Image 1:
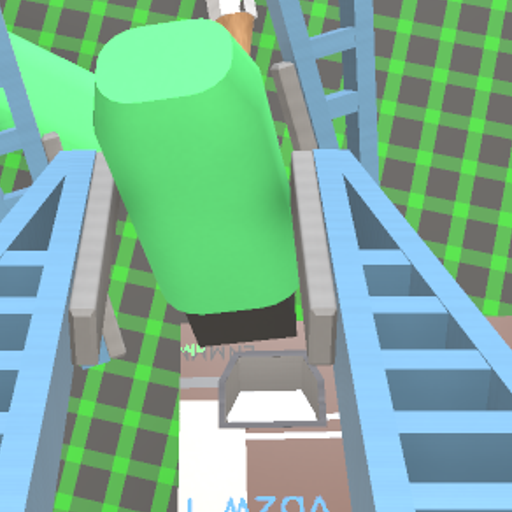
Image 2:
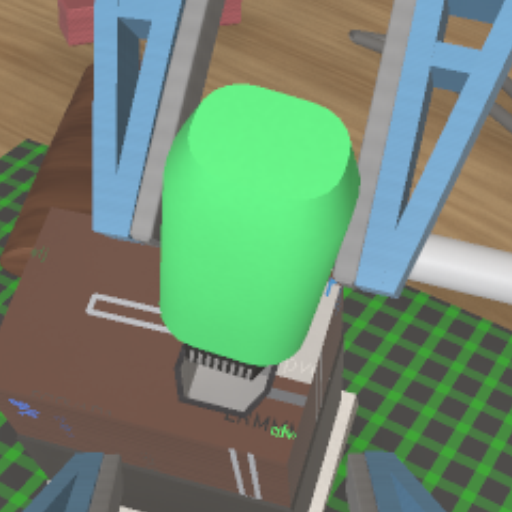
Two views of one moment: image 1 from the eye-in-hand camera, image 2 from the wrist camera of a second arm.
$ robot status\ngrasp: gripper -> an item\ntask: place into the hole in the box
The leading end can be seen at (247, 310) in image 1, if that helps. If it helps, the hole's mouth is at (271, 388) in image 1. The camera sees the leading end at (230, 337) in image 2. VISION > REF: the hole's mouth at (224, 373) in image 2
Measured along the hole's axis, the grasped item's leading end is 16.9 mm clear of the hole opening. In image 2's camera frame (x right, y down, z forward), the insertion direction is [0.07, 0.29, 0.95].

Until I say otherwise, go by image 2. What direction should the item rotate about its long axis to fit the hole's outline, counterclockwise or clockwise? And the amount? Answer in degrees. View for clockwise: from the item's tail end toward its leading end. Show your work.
Across its leading end, its midline runs from (184, 323) to (276, 351)
Matched to the hole, that would run from (184, 323) to (276, 351)
So it's rolled about 0°
Final answer: 0 deg
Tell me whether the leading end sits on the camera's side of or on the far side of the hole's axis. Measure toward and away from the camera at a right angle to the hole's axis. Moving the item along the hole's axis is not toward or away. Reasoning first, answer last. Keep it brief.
Image 2: leading end at (230, 337), hole at (224, 373)
Image 1: leading end at (247, 310), hole at (271, 388)
Let g be the gap along the axis, d the offset away from image 2's camera, and s the offset to the right in image 2
s ≈ 1.7 mm
In image 2 it looks 4.2 mm out along the axis: 0.4 g + 0.91 d - 0.01 s = 4.2
In image 1 it looks 9.7 mm out along the axis: 0.49 g - 0.77 d - 0.41 s = 9.7
Solving: g = 16.9 mm, d = -2.8 mm
Final answer: camera's side
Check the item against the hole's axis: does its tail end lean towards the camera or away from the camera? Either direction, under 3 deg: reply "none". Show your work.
Leading end at (230, 337)
30 mm back along its center line: (253, 224)
If it were straight, that would be at (207, 210)
The difference has a component of 20.3 px towards the camera
At about 8.44 px/mm, that's 20.3 / 8.44 = 2.4 mm
Its tail end leans asin(2.4 / 30) = 5° that way, so its leading end points away from the camera
Final answer: towards
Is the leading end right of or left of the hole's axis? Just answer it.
right
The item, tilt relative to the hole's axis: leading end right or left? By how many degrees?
left, 8 deg
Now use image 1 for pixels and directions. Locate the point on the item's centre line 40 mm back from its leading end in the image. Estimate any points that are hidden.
(176, 97)
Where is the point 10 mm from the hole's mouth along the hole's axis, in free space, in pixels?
(270, 349)
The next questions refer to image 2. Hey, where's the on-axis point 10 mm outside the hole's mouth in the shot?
(217, 343)
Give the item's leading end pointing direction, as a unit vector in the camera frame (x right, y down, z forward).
[-0.08, 0.24, 0.97]
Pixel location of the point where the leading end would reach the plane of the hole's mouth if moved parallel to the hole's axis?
(239, 388)
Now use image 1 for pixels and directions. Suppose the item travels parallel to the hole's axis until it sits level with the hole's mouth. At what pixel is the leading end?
(250, 378)
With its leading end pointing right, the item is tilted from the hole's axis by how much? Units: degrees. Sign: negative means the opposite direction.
9
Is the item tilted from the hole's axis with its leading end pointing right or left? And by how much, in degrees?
right, 9 deg
